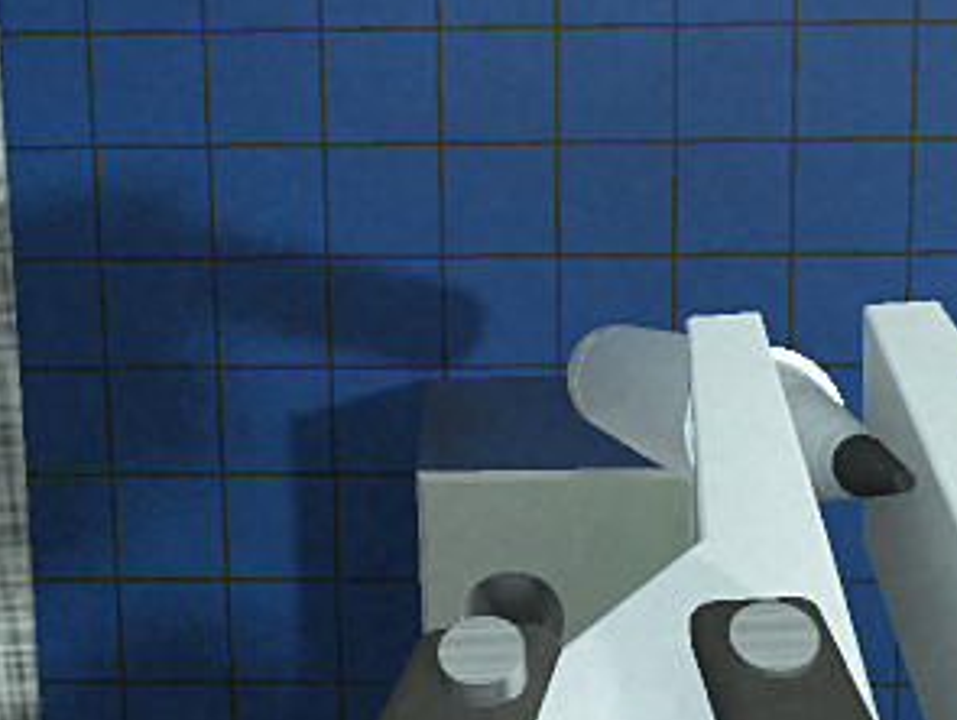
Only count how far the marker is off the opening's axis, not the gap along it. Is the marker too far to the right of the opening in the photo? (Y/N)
Y
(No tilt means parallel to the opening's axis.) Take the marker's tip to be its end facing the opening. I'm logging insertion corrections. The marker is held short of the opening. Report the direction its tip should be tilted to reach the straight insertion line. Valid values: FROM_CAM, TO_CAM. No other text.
TO_CAM
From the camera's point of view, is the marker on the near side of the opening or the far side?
The near side.
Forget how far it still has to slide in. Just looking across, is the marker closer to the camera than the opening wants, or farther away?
closer
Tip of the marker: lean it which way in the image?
Right
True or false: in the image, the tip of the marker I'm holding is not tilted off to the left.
False
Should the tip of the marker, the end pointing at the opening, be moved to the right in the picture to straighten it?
Yes
